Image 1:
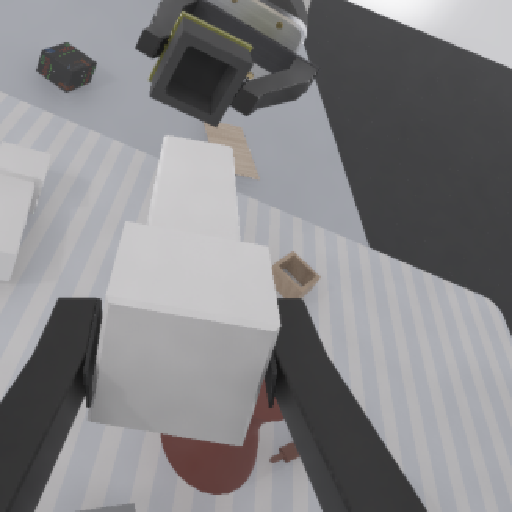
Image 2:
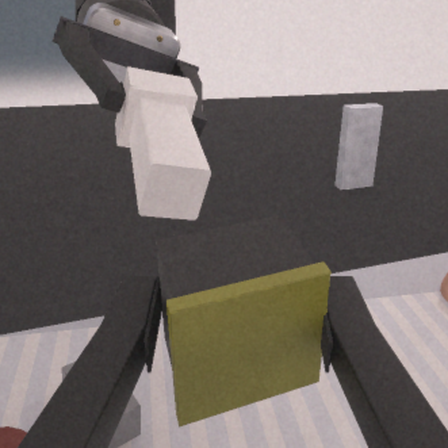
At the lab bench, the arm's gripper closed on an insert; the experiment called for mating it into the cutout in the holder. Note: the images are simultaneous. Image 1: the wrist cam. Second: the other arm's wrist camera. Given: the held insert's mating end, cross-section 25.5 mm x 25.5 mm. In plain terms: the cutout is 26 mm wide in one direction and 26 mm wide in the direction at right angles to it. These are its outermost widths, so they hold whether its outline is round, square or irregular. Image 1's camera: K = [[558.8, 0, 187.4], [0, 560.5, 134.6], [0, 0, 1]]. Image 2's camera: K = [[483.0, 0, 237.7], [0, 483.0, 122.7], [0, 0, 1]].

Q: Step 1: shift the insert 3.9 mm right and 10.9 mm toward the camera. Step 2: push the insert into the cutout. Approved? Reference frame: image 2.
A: No. Swing the insert's rear end 4.2 degrees left, pivoting on its tip. Turn it 16.6 degrees clockwise, as seen from its rear end. Then make that move, and slide it straight in.
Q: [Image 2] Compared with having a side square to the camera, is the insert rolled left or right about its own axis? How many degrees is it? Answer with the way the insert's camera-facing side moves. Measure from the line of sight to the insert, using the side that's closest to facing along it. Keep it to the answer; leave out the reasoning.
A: 25.2 degrees right
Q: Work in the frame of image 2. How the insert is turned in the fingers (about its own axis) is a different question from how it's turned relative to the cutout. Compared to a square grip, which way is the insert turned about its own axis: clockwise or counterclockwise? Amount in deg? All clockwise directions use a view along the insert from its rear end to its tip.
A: 9.6 degrees clockwise
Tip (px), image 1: [192, 172]
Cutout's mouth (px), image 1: [200, 81]
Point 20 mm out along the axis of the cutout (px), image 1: [201, 98]
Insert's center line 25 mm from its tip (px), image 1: [190, 207]
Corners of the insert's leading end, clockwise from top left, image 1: [164, 134], [234, 147], [219, 207], [153, 195]
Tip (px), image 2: [175, 193]
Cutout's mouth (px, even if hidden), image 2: [221, 276]
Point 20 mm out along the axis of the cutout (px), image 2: [203, 234]
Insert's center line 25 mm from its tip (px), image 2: [167, 162]
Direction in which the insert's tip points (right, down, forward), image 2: [0.25, 0.44, -0.86]
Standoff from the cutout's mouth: 64.3 mm
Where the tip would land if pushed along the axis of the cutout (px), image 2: [219, 306]
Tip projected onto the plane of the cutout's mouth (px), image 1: [191, 102]
